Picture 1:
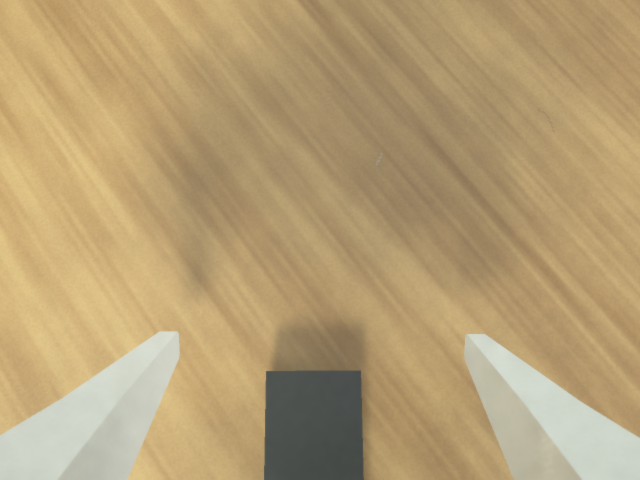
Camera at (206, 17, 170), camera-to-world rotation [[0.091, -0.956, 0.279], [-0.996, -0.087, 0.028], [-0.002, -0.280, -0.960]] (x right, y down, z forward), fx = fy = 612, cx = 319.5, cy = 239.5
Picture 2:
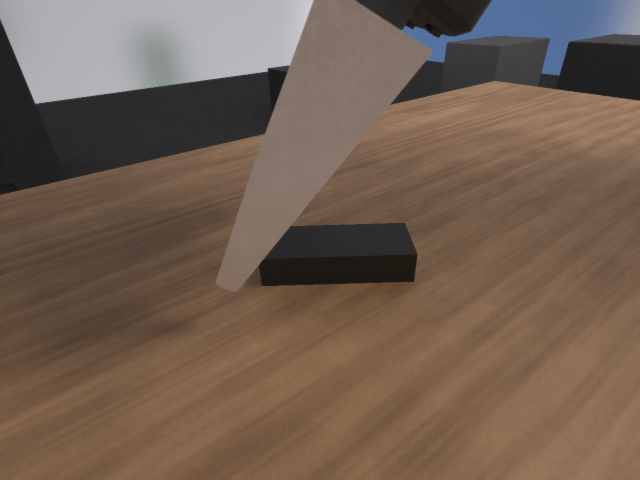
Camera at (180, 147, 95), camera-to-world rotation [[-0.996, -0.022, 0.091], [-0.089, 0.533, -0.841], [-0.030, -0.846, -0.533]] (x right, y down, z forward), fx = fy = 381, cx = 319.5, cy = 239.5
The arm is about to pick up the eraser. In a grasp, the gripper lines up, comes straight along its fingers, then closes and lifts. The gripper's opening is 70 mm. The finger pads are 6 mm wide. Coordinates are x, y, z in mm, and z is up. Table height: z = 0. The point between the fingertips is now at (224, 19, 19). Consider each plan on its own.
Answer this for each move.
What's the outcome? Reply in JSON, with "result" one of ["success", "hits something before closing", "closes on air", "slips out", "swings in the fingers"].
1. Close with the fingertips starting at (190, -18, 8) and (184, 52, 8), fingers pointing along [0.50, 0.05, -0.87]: {"result": "success"}
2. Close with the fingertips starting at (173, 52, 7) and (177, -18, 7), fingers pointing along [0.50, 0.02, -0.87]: {"result": "success"}
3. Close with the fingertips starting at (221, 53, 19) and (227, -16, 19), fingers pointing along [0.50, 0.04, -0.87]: {"result": "closes on air"}
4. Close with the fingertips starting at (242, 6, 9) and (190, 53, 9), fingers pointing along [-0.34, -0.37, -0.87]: {"result": "slips out"}
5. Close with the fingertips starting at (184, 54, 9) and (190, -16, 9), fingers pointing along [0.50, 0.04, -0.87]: {"result": "success"}
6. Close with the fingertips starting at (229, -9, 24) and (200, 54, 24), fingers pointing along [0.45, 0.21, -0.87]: {"result": "closes on air"}
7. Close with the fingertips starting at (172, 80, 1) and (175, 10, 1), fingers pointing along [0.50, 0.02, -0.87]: {"result": "hits something before closing"}
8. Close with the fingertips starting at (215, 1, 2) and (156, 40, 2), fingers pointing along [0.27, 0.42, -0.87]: {"result": "success"}
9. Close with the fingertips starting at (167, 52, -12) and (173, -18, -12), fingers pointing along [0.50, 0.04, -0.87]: {"result": "hits something before closing"}
